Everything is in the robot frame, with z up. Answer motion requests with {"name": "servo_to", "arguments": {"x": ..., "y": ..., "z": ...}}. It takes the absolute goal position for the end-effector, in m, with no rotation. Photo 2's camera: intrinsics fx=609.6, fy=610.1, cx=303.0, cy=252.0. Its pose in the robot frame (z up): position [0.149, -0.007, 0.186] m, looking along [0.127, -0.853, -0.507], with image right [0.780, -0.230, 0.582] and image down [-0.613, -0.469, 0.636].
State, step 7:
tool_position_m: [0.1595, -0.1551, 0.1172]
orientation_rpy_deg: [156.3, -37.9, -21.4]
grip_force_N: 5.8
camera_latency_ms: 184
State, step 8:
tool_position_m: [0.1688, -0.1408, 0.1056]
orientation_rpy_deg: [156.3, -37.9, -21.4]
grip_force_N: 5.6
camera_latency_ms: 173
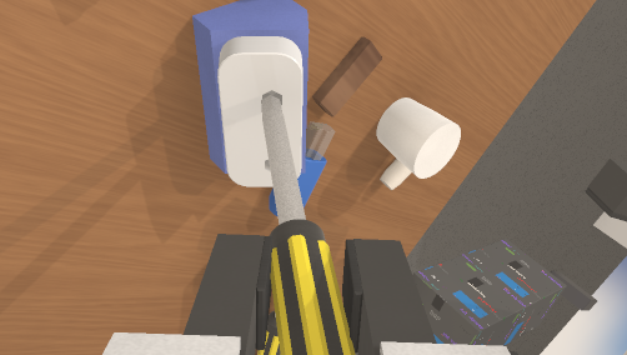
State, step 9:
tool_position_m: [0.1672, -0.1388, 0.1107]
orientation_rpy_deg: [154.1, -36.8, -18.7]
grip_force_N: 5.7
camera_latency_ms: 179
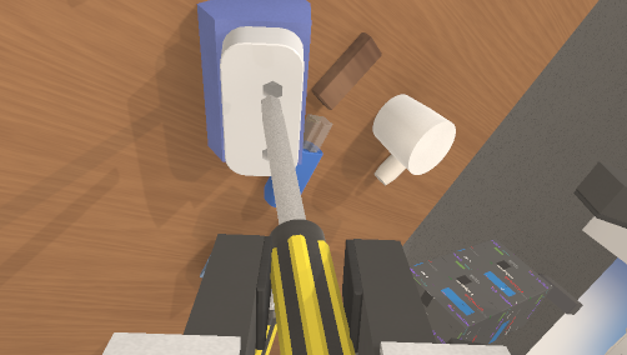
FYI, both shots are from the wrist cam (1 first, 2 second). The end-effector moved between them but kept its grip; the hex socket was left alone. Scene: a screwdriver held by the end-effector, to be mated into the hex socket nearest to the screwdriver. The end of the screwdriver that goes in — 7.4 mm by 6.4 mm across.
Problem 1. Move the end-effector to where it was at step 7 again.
{"name": "servo_to", "arguments": {"x": 0.1595, "y": -0.1551, "z": 0.1172}}
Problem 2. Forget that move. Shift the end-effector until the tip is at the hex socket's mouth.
{"name": "servo_to", "arguments": {"x": 0.1717, "y": -0.1401, "z": 0.1050}}
